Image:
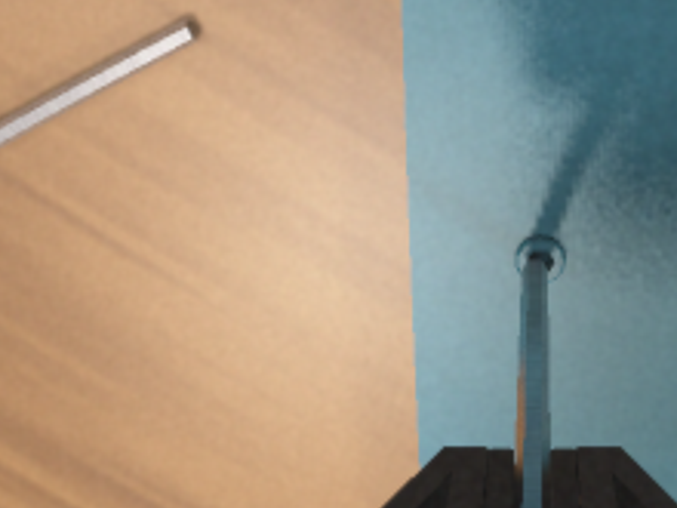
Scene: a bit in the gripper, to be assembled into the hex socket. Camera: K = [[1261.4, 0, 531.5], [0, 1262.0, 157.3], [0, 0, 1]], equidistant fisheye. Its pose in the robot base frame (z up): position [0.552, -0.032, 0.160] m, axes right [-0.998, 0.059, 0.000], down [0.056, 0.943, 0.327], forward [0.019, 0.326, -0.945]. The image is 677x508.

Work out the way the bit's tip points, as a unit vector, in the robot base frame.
[0.00, 0.05, -1.00]
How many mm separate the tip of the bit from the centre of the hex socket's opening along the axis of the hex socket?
2 mm
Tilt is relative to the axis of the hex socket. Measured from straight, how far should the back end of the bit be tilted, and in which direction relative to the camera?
3°, away from the camera
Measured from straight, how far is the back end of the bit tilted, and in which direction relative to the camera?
3°, toward the camera
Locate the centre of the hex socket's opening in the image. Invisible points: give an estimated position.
[540, 262]
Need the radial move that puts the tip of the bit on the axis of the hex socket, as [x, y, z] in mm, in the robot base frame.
[-0.8, 0.0, 0.0]
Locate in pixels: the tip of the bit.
[534, 269]
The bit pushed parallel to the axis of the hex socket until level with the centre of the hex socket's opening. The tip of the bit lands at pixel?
[534, 262]
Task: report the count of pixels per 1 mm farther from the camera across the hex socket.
7.0
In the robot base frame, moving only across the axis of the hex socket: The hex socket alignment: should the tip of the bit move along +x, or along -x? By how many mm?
1 mm -x
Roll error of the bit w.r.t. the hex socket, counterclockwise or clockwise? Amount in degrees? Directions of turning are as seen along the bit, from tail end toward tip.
Unclear from this view: somewhere between 27° clockwise and 4° counterclockwise. A closer look or another angle would help.
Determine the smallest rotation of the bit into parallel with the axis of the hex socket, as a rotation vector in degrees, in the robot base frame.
[-3, 0, 0]
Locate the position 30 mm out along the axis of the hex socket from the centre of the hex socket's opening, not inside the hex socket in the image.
[542, 373]
